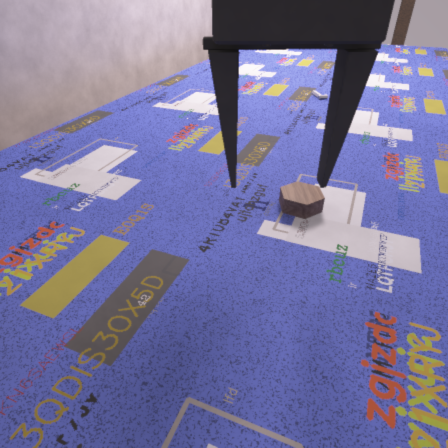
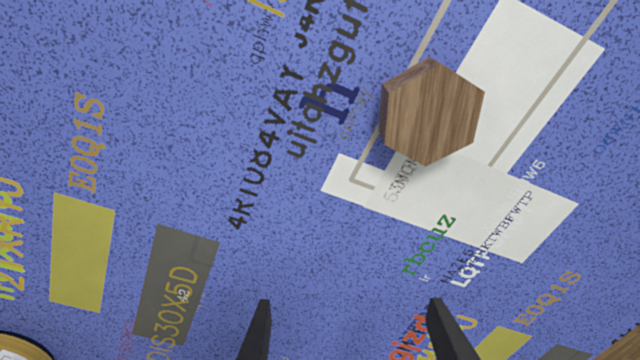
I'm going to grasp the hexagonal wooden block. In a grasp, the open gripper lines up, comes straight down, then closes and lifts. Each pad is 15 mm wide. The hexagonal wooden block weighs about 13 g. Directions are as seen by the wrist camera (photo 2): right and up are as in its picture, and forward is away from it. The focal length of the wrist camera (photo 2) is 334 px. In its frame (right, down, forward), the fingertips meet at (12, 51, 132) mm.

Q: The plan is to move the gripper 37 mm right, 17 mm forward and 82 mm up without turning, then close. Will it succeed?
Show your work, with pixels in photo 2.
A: Open fingertips: (360, 111) and (498, 111)
Their height above the table: 6 mm
Way in: clear.
The fingers overlap it by 11 mm from their tips.
Width at the pads: 38 mm
Once gripped, the pads press on it head-on.
Weight: about 13 g
Center of mass: (427, 113), 0 mm horizontally from the middle of where it's gripped
The pads can hold that.
Answer: Yes

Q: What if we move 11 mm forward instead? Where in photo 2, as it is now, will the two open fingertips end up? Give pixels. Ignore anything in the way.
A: (274, 300) and (419, 299)

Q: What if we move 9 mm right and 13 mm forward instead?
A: (295, 298) and (437, 296)
